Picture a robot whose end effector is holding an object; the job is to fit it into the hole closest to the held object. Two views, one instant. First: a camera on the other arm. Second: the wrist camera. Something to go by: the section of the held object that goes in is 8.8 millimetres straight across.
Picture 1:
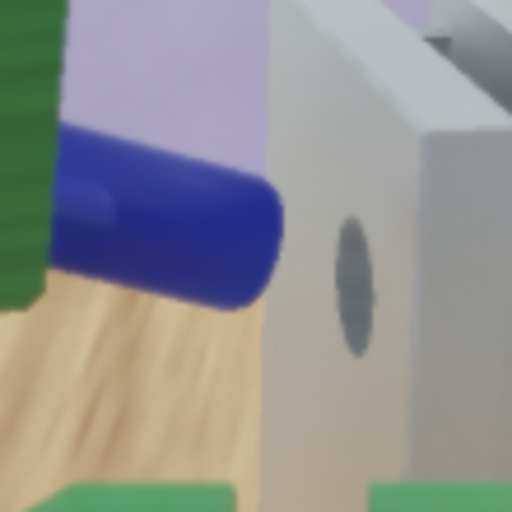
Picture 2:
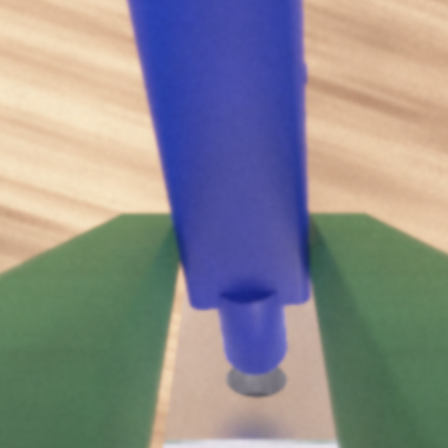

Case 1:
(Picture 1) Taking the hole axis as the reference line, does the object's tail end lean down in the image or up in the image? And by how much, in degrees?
Up, 16 degrees
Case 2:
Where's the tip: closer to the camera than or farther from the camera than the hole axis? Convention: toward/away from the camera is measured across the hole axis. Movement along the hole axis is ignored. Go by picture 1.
Closer
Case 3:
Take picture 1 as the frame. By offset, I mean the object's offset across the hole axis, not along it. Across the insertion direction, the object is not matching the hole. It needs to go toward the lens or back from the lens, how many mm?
Back from the lens, 1.3 mm.
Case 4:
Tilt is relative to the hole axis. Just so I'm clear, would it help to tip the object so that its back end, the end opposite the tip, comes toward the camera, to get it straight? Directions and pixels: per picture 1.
No
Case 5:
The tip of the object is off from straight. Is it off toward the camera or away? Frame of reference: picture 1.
away
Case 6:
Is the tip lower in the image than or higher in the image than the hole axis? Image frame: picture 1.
Higher
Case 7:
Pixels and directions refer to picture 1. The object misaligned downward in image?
No
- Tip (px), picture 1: [254, 247]
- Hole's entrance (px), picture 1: [354, 286]
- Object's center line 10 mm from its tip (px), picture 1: [108, 209]
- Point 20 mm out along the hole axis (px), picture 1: [43, 304]
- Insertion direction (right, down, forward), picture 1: [0.97, -0.08, 0.23]
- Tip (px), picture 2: [256, 352]
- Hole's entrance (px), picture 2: [256, 378]
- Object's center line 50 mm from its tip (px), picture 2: [217, 19]
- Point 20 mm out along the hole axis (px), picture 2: [258, 257]
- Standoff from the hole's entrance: 6.7 mm
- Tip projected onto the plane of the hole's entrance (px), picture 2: [255, 391]
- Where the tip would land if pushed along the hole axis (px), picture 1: [357, 242]
